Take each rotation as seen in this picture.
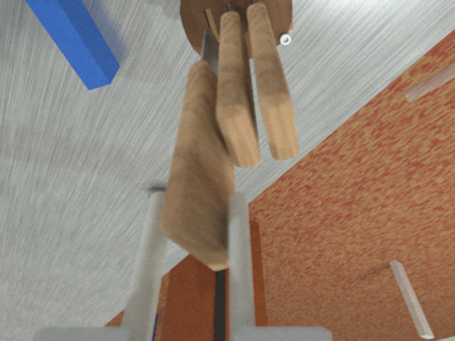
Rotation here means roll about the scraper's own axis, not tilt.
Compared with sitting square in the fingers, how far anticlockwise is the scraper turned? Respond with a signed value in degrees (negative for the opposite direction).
32
